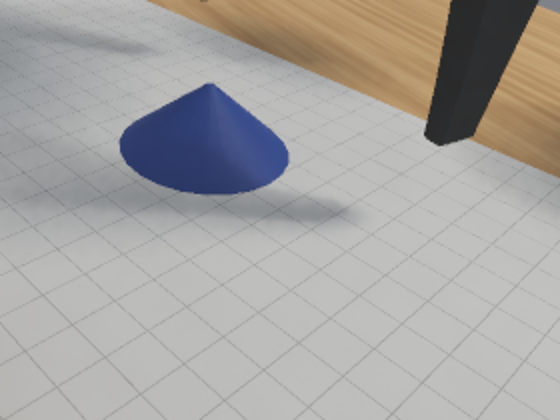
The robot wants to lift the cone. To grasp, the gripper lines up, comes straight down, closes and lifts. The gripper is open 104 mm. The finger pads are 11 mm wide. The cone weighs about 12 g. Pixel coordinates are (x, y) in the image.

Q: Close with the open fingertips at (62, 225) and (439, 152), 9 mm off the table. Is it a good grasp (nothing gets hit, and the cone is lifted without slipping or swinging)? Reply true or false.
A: false
